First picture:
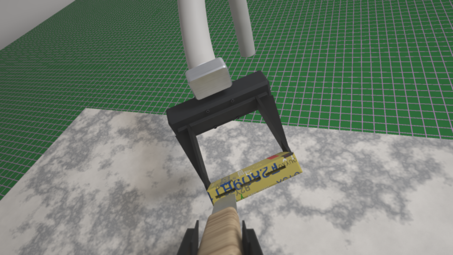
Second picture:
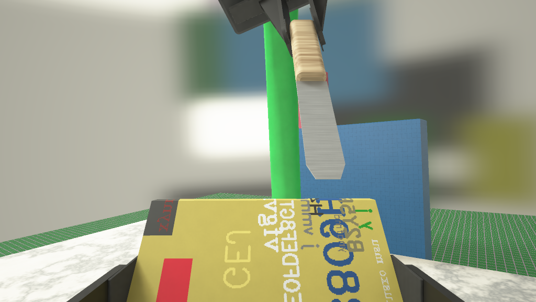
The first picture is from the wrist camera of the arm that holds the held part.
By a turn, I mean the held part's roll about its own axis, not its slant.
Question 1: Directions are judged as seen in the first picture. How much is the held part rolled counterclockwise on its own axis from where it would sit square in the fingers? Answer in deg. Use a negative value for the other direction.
24
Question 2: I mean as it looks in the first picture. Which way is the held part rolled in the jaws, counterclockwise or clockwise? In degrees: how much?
24° counterclockwise
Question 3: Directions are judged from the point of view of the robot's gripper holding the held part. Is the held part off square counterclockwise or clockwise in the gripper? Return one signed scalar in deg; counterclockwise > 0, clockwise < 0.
24
